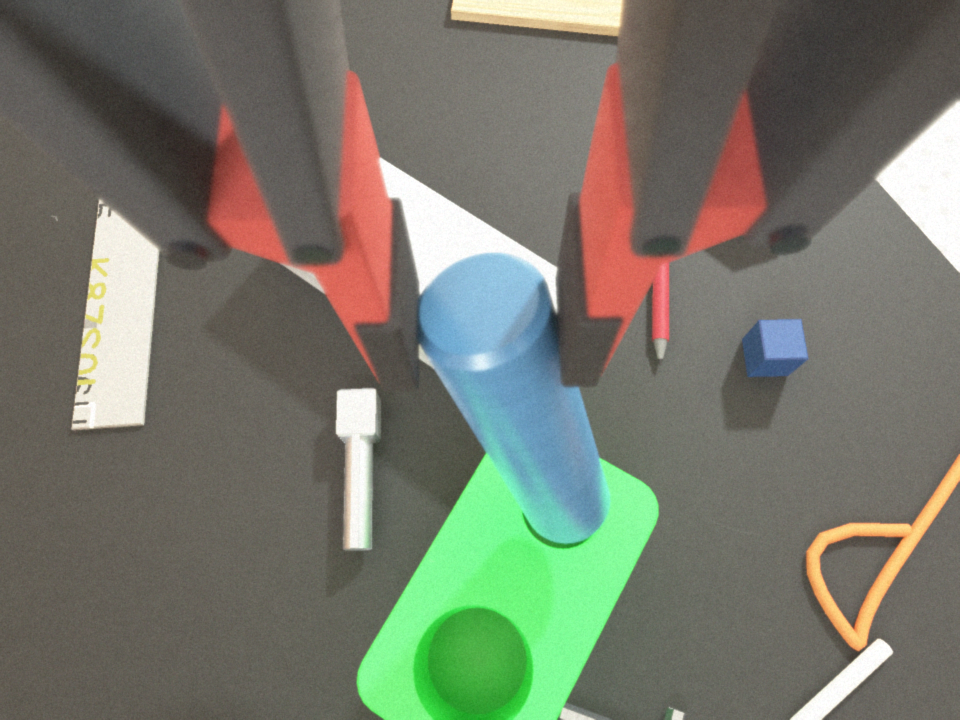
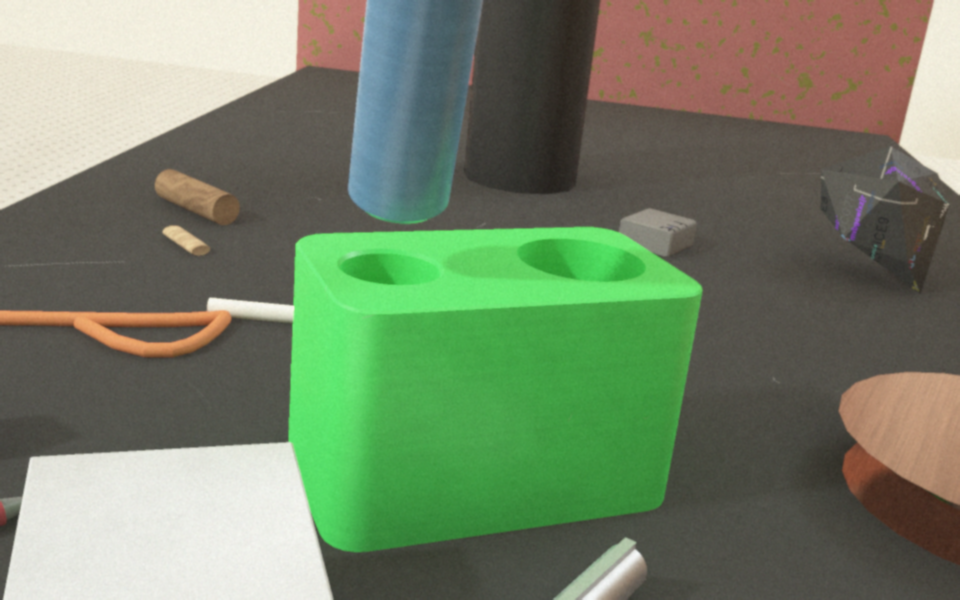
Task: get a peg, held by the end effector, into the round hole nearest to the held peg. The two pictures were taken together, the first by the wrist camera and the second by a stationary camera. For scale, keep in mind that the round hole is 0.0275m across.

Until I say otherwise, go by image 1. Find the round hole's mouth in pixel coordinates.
(561, 507)

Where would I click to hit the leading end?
(567, 502)

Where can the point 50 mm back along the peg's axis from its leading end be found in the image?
(538, 438)

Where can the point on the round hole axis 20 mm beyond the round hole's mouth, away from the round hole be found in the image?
(567, 498)

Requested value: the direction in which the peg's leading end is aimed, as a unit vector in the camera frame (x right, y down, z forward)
[0.25, 0.50, 0.83]

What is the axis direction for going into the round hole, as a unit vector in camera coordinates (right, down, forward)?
[0.02, 0.33, 0.94]

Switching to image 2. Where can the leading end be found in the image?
(398, 198)

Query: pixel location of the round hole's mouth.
(390, 266)

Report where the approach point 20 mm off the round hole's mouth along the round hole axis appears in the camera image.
(395, 195)

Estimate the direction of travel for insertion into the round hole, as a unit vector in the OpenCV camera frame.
[-0.10, 0.93, 0.35]

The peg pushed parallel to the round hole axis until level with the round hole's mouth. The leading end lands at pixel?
(393, 265)

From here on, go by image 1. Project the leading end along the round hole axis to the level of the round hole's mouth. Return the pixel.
(562, 511)

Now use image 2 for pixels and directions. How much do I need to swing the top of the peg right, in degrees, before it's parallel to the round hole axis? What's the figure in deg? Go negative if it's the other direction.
-3

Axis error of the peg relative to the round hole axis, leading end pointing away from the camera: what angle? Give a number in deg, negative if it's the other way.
17

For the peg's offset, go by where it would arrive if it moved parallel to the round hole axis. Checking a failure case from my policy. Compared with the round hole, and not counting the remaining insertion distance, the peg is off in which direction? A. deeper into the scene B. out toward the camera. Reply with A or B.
A

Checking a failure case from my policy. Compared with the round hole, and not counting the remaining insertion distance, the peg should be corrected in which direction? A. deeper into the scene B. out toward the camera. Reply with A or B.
B

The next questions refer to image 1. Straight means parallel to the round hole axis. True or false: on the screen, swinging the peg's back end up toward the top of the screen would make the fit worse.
True

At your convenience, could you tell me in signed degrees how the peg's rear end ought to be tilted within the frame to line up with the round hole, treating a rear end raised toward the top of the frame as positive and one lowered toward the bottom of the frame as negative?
-11°
